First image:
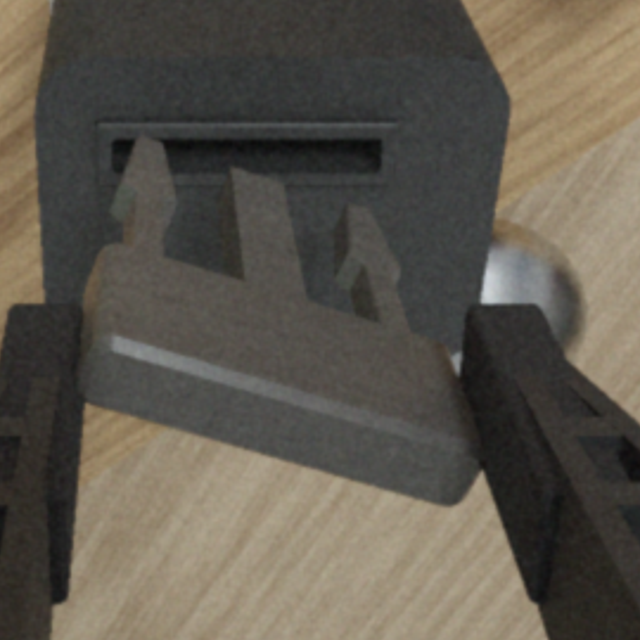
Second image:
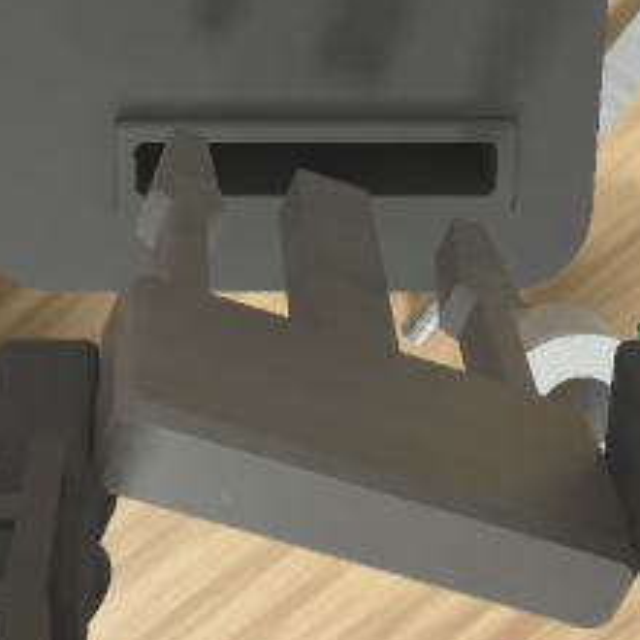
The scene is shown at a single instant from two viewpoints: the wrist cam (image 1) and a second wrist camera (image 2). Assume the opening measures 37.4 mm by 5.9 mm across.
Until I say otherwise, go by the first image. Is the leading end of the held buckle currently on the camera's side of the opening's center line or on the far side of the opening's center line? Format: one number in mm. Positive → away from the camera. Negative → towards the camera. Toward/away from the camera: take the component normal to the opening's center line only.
0.1
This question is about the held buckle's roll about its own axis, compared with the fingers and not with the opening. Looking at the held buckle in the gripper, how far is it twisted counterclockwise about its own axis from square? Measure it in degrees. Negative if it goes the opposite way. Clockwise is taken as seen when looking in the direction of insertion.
-20
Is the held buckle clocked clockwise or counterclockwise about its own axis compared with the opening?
Clockwise
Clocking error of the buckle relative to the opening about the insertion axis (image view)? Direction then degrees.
CW 20 deg
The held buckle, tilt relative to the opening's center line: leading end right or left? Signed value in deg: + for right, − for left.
-1
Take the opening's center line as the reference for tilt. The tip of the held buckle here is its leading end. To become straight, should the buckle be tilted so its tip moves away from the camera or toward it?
It should be tilted so its tip moves toward the camera.
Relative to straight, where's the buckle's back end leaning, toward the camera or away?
It's leaning toward the camera.
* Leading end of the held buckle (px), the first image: [249, 189]
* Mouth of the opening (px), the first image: [246, 156]
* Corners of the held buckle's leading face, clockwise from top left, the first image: [138, 134], [372, 210], [356, 242], [124, 169]
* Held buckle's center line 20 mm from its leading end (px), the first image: [261, 272]
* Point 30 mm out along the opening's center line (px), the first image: [263, 297]
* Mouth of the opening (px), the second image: [315, 169]
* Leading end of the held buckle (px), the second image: [322, 199]
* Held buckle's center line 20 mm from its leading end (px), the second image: [339, 311]
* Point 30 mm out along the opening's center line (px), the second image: [340, 303]
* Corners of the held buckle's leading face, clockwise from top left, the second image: [173, 125], [488, 226], [467, 269], [155, 171]
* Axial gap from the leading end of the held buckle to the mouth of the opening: 7.9 mm
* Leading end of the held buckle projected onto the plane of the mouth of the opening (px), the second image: [317, 168]
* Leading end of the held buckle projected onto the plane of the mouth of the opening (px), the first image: [245, 156]
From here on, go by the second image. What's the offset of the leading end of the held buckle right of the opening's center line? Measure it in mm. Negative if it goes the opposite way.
0.2
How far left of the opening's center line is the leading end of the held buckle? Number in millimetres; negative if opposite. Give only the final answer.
-0.2
